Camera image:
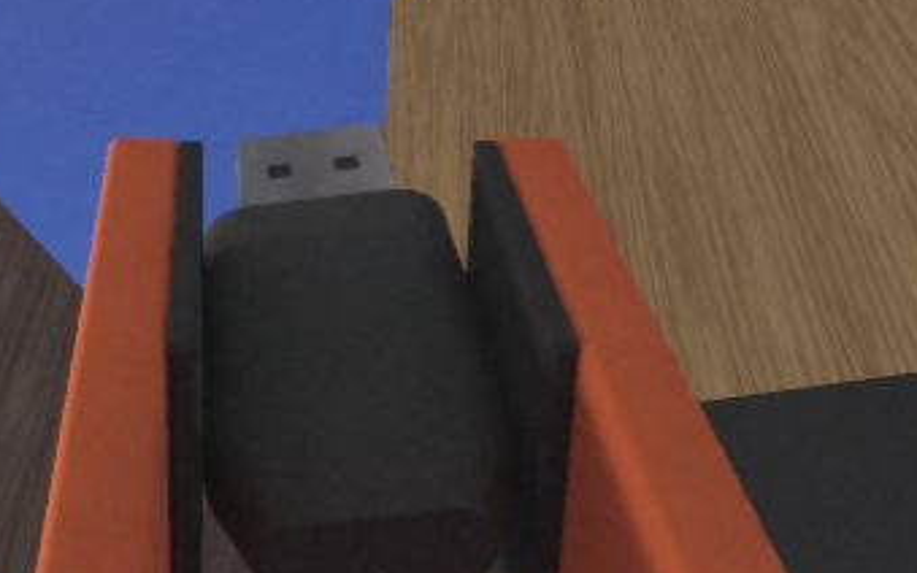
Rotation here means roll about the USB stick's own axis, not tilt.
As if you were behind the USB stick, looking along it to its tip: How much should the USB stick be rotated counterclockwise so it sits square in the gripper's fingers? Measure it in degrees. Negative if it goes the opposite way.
-7
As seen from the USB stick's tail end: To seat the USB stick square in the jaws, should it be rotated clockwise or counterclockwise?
clockwise
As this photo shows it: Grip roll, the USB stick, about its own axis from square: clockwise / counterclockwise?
counterclockwise
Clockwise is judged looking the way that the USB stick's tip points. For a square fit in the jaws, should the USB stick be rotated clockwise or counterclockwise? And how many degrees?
clockwise, 7°
